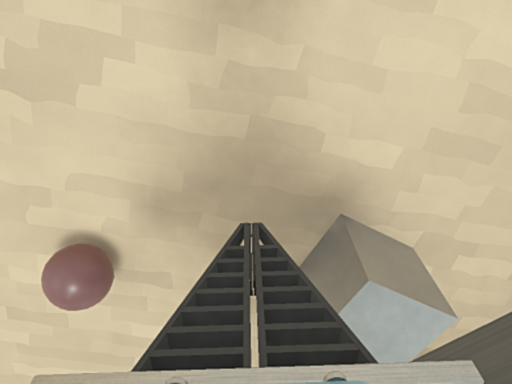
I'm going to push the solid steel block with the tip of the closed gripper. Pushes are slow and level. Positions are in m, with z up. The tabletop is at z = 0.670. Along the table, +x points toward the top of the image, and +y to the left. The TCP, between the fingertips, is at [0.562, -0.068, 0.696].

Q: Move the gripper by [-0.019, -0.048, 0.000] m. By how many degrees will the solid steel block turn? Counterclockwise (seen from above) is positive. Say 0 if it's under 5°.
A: -28

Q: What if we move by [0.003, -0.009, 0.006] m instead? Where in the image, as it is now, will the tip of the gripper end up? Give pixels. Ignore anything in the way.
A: [274, 232]

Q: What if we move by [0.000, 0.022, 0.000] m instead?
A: [196, 230]
